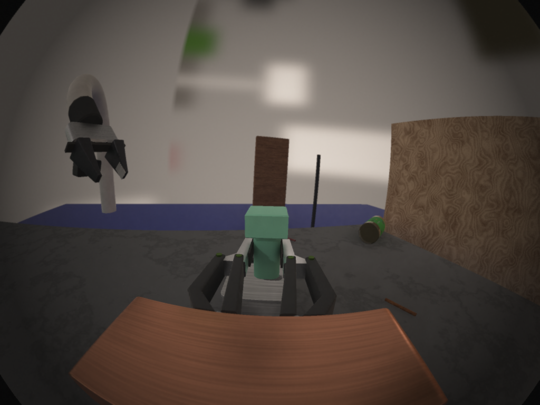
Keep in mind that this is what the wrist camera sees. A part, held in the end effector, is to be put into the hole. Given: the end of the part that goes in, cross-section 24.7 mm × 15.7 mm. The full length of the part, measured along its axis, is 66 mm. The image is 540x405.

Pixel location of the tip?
(266, 275)

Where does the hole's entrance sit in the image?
(271, 276)

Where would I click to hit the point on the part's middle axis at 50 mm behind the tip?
(267, 227)

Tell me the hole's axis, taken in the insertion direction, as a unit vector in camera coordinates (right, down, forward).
[-0.06, 0.98, 0.19]

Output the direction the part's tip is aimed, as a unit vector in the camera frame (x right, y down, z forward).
[-0.02, 0.98, 0.20]

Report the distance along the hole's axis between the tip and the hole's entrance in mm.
23 mm

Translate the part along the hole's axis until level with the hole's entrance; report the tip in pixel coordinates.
(265, 293)

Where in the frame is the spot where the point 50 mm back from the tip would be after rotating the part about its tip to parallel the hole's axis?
(269, 227)

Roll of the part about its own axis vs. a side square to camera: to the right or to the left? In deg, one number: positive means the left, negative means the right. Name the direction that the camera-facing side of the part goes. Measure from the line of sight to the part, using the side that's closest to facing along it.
2

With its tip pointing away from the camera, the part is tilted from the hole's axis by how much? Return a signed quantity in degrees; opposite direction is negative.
0

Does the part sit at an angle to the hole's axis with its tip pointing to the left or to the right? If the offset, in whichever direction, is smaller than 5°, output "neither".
neither

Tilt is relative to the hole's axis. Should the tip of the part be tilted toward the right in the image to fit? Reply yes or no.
no

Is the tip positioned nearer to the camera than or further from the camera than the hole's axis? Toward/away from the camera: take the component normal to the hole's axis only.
Nearer
